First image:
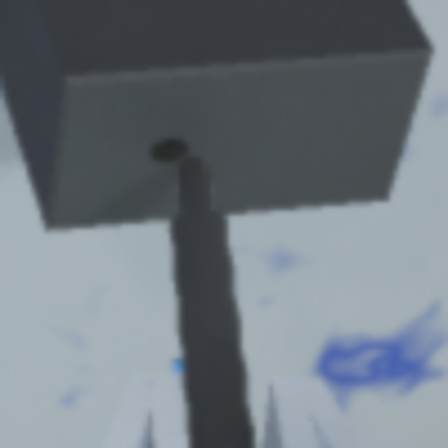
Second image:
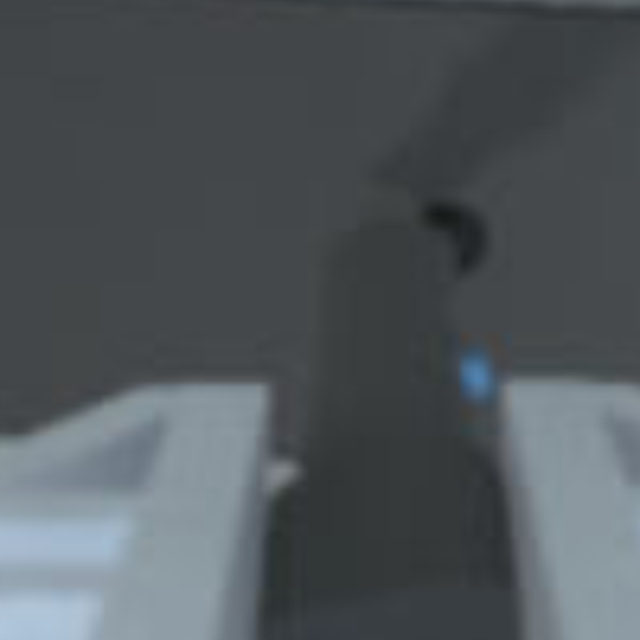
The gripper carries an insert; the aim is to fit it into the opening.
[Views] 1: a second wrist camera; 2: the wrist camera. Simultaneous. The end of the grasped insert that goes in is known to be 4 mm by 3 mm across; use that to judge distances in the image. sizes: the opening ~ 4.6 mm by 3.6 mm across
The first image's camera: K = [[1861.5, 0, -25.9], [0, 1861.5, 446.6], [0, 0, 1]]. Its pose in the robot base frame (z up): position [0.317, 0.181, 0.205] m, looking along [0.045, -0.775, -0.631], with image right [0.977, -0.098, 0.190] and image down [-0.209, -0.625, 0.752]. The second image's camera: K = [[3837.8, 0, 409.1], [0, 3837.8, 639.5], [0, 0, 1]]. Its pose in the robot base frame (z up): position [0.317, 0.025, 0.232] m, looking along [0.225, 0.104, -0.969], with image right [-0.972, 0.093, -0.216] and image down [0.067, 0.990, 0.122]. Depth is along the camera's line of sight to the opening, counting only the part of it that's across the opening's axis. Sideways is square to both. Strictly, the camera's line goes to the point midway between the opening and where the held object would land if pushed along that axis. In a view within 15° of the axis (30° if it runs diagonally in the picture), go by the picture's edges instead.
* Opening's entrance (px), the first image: (168, 151)
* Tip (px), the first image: (192, 161)
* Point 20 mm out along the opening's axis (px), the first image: (213, 264)
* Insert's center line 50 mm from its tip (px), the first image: (218, 419)
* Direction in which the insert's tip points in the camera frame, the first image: [0.03, -0.64, 0.76]
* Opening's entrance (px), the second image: (442, 239)
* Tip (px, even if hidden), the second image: (384, 210)
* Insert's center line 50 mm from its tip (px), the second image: (386, 455)
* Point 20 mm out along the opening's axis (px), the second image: (351, 248)
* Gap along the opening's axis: 1 mm
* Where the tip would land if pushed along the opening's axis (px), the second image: (387, 210)
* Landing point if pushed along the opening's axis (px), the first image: (190, 157)
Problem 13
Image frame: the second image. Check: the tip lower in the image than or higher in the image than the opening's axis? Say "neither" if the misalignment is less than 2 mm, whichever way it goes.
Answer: neither
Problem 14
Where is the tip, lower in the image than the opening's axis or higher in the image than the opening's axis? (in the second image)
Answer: Higher
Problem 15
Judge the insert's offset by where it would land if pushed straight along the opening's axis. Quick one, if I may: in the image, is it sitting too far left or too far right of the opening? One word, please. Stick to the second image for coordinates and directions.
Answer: left
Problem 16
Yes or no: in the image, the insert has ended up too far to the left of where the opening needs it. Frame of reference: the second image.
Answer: Yes
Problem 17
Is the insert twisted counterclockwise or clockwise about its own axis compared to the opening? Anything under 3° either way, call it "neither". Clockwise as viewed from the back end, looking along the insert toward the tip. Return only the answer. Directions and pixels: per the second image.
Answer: Counterclockwise
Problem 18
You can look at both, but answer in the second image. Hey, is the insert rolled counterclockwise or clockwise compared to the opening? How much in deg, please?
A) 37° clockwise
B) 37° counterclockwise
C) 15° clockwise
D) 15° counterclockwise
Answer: D
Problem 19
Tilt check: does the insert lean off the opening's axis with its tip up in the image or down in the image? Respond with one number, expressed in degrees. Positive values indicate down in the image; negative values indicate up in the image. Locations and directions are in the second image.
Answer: -10
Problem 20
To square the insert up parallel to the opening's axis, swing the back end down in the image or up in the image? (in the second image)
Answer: Up
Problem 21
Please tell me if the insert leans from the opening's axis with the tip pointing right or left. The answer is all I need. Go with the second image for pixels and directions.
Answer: Left
